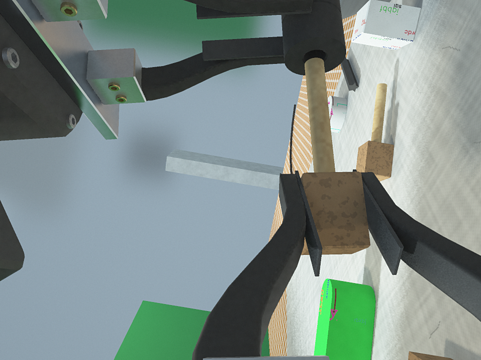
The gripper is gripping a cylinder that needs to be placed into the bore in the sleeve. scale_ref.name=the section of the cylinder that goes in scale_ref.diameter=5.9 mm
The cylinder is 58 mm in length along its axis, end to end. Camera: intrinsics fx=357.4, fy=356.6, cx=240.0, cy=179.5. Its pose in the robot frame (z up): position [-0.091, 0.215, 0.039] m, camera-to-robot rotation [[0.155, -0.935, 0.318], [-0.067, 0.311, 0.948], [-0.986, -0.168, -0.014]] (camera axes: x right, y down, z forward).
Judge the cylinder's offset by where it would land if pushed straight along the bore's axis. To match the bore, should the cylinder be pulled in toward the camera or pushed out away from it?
Pulled in
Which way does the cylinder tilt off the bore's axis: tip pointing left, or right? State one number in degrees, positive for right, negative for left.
0
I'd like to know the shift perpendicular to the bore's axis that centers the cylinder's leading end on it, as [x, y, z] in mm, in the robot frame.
[0.0, -1.7, 0.2]
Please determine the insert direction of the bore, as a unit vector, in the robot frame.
[0.98, 0.00, 0.17]
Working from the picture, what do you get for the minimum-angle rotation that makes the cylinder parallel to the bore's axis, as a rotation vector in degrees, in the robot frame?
[0, 0, 0]
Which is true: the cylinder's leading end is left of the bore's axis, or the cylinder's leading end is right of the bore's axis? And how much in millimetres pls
0.4 mm left
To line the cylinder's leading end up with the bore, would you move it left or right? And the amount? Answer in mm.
0.4 mm right
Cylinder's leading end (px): x=314, y=63
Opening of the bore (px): x=314, y=57
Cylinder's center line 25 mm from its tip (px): x=321, y=136
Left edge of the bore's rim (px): x=303, y=59
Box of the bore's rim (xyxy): [303, 50, 325, 64]
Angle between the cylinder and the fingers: 43°
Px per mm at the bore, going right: 3.3
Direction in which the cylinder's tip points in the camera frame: [-0.02, -0.95, 0.31]
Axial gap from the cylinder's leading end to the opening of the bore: 0.9 mm
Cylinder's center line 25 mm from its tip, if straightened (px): x=321, y=136
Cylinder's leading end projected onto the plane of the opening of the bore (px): x=313, y=61
